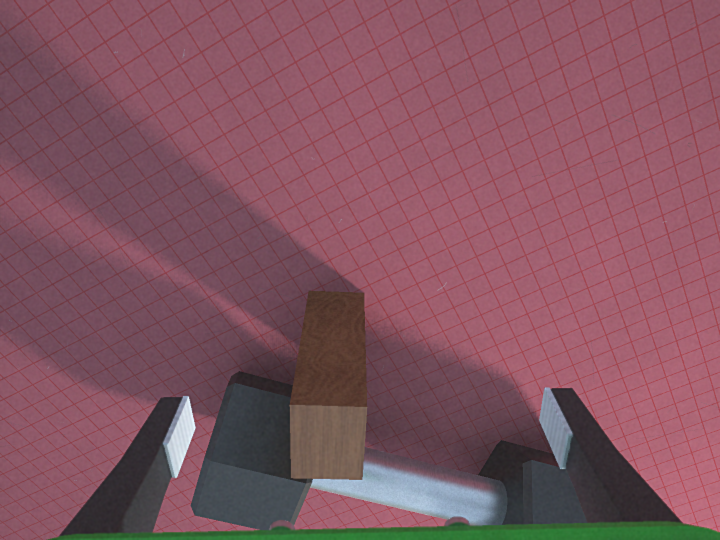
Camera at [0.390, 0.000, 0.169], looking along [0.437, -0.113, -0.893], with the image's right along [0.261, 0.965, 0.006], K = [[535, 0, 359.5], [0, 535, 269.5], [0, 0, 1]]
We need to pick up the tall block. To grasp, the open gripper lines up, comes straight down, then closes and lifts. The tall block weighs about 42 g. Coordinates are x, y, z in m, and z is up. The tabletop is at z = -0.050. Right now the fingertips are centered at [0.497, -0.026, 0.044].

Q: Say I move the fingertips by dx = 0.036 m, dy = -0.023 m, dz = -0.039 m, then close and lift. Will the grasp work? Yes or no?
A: Yes
